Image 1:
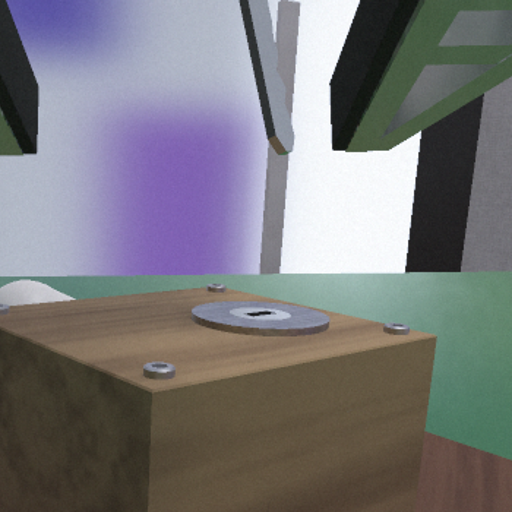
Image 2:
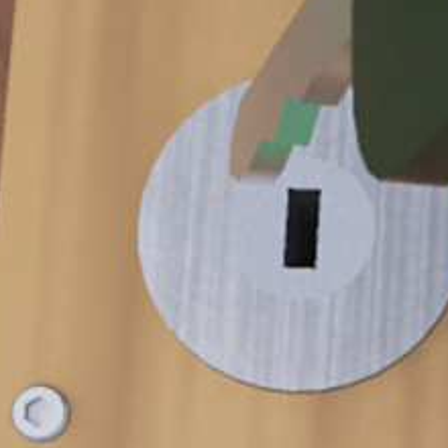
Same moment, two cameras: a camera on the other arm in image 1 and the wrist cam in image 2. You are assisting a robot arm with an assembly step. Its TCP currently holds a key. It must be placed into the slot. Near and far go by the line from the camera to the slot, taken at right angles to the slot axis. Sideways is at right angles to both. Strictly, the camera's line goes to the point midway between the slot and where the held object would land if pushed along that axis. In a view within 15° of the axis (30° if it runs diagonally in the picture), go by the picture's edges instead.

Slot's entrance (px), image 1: (260, 313)
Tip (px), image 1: (285, 153)
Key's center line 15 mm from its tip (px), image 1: (269, 77)
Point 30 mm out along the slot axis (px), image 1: (270, 159)
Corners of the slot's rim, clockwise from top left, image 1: (242, 314), (267, 311), (277, 313), (252, 316)
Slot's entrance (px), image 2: (302, 228)
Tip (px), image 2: (246, 161)
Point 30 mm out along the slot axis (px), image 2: (251, 110)
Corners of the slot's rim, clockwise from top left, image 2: (287, 187), (321, 189), (316, 269), (282, 268)
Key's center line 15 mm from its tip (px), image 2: (300, 86)
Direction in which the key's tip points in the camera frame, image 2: [-0.32, 0.16, 0.93]
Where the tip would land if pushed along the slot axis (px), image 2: (300, 275)
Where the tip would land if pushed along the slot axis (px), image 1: (273, 311)

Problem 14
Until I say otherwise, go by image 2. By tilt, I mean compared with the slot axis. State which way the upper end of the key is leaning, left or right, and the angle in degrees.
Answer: Right, 19 degrees

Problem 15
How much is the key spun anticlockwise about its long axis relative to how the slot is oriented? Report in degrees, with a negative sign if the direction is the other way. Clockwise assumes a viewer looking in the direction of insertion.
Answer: 3

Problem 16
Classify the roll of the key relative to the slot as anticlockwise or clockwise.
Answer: Anticlockwise

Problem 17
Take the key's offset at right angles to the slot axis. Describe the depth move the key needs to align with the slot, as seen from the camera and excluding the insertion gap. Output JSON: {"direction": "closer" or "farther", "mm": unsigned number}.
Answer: {"direction": "farther", "mm": 3.6}

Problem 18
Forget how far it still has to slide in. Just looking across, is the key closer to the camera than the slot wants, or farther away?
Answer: closer
